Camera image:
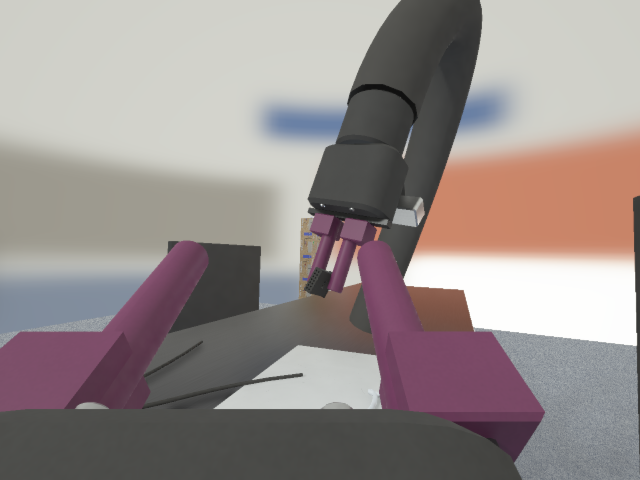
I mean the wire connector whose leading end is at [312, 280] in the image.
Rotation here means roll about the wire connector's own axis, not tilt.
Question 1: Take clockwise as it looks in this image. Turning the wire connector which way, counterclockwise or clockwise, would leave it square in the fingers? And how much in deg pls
counterclockwise, 13 degrees
